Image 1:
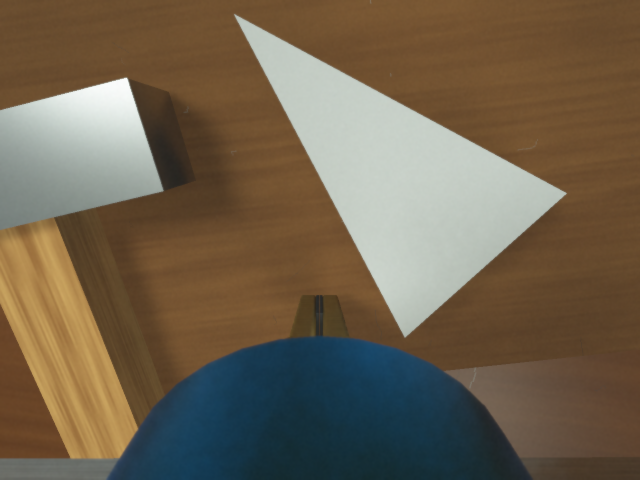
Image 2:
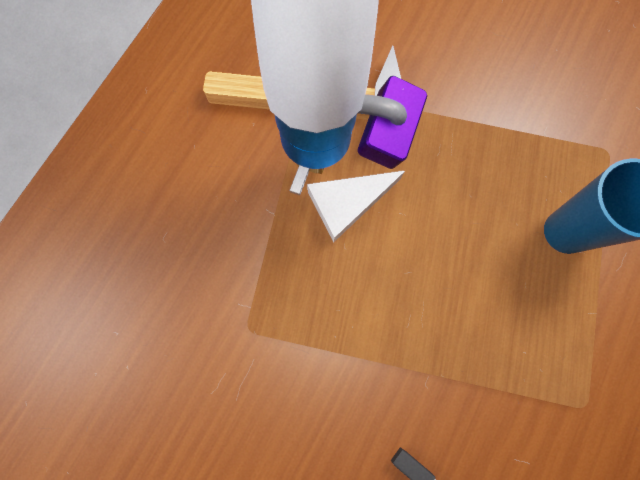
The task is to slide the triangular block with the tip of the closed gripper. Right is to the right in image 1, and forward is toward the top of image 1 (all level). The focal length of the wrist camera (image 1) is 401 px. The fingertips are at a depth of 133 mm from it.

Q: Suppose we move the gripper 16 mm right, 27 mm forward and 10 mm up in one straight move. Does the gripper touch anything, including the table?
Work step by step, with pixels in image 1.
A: Path of the gripper's tip: (319, 319) to (373, 250)
Height above the table: 11 mm to 21 mm
After 16 mm, a finger hits the triangular block at (369, 269).
Answer: Yes

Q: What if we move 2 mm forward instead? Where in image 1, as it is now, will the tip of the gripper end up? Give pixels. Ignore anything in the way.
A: (319, 315)

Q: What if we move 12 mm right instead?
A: (354, 319)

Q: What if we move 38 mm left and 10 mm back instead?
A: (206, 347)

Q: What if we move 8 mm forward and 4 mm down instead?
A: (319, 293)

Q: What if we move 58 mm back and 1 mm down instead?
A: (319, 464)

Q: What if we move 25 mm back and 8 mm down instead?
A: (319, 371)
